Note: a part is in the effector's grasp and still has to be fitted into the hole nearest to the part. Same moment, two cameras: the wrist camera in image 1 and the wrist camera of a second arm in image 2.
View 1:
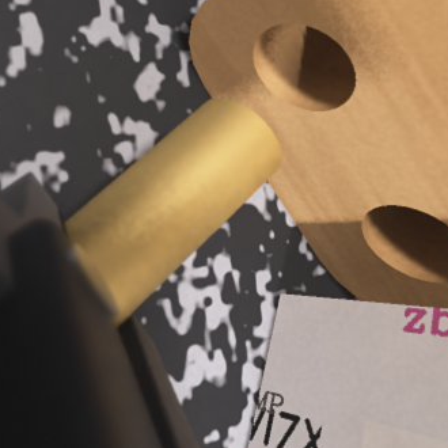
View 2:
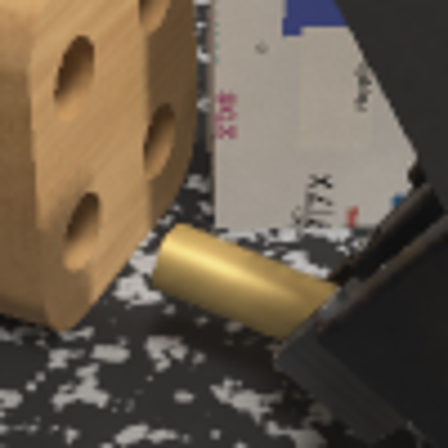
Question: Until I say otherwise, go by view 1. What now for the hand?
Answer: Tilt the part's back end 5° right and 5° closer to the camera, pivoting on its leading end. Then slide it straight in.
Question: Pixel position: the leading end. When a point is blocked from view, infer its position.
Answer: (239, 137)
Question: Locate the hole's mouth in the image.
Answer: (301, 68)
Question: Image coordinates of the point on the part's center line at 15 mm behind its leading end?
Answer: (151, 217)
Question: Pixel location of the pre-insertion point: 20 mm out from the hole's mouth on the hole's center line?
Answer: (217, 165)
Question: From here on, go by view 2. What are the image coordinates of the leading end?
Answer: (168, 256)
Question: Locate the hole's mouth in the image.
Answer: (82, 232)
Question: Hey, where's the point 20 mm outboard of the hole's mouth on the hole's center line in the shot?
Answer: (198, 263)
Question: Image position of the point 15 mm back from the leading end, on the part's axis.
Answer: (255, 291)
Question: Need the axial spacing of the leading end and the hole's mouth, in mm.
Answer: 15.1
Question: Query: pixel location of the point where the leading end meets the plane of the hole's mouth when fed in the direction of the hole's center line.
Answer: (82, 232)
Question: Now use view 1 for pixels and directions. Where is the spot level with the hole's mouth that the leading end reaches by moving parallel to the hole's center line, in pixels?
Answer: (300, 66)
